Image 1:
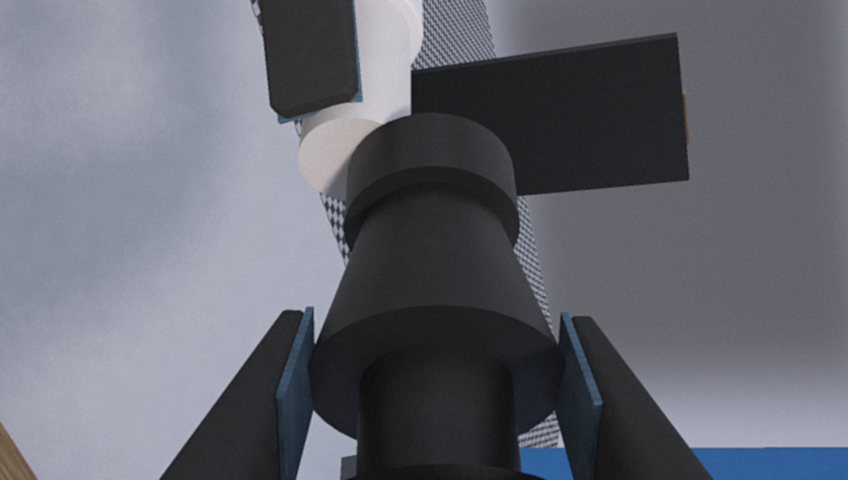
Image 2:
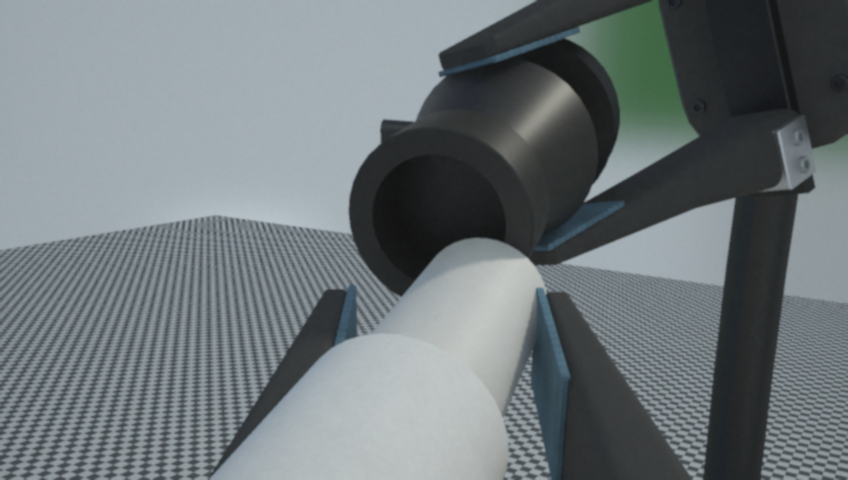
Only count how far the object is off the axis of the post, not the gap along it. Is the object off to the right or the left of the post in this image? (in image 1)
The right
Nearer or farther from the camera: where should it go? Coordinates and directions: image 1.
nearer
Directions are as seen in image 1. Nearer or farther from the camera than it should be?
farther
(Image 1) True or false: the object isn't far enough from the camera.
False
